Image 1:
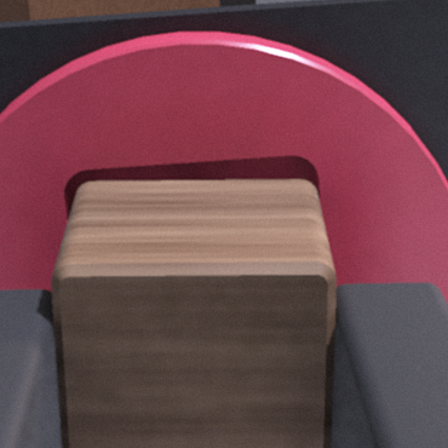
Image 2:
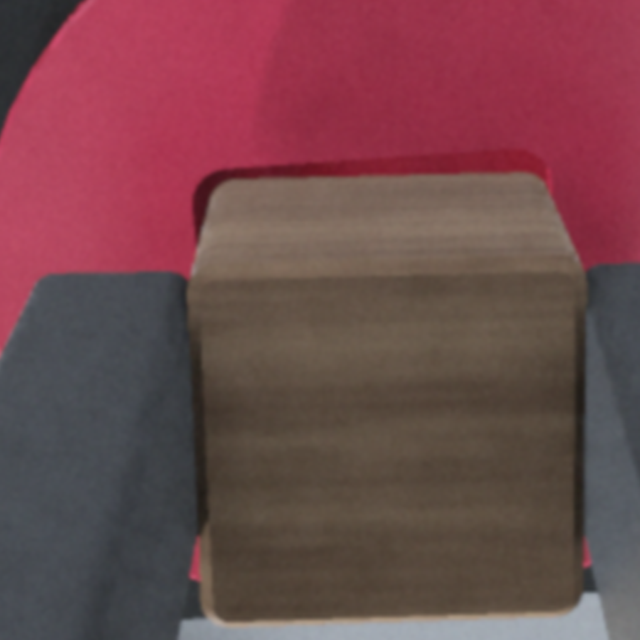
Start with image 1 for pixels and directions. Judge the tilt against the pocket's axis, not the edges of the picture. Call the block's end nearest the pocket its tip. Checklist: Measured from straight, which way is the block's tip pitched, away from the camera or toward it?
The tip is pitched 4.2° toward the camera.

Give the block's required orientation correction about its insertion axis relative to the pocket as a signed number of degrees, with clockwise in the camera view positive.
-3.1°
